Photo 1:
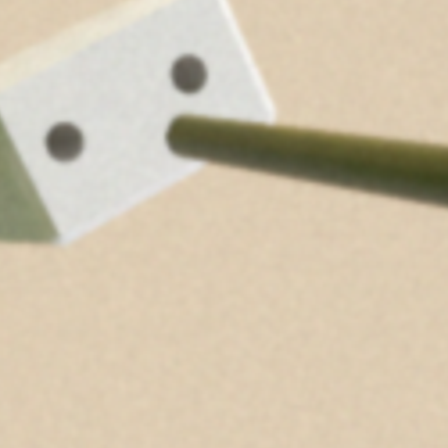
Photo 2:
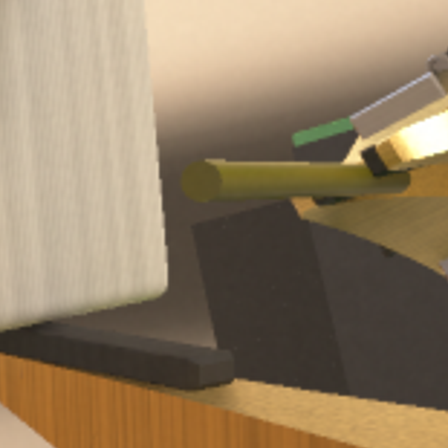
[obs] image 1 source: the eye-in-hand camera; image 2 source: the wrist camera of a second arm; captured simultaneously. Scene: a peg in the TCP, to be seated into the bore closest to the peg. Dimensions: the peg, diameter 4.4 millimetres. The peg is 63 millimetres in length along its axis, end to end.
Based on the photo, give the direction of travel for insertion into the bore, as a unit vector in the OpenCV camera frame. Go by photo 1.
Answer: [-0.37, -0.08, 0.93]
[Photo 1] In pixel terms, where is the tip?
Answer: (186, 136)
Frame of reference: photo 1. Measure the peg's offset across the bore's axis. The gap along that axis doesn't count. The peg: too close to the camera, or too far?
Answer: Too far
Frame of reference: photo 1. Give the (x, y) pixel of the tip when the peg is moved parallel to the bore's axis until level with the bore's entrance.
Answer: (92, 147)
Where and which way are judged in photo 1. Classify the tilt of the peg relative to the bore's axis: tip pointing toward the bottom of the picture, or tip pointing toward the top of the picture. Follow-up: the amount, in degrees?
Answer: Up, 7°
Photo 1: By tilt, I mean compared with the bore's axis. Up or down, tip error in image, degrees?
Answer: Up 7°
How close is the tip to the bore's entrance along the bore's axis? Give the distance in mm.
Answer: 25 mm
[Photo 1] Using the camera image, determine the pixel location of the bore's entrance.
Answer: (65, 142)
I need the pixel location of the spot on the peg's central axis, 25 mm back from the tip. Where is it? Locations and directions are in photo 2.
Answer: (291, 180)
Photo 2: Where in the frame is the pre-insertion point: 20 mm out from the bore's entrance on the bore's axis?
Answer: (193, 208)
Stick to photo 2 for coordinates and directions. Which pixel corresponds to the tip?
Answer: (201, 181)
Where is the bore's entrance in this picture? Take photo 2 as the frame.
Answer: (76, 224)
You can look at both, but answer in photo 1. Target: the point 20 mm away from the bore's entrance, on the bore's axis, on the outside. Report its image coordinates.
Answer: (133, 132)
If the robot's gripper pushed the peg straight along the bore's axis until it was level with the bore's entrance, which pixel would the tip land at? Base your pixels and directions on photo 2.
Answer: (55, 197)
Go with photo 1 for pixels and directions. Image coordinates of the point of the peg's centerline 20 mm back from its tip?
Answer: (286, 151)
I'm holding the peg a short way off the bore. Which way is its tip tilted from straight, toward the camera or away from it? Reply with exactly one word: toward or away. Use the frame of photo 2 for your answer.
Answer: toward
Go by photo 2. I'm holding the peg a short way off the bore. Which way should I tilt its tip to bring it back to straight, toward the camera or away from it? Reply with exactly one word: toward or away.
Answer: away
